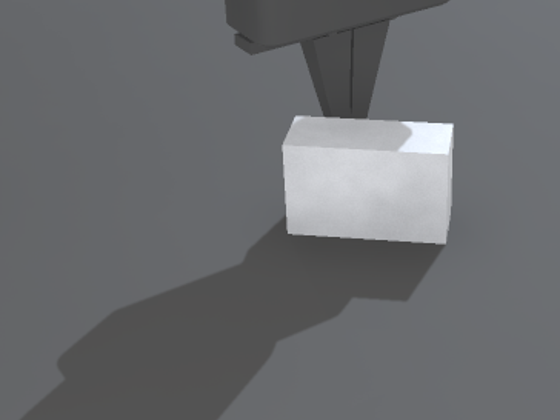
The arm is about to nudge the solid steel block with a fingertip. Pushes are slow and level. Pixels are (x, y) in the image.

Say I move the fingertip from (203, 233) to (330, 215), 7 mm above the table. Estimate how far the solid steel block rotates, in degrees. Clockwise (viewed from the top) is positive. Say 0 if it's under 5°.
0

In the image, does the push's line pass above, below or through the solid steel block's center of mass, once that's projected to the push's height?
Through it

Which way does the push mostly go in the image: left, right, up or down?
right
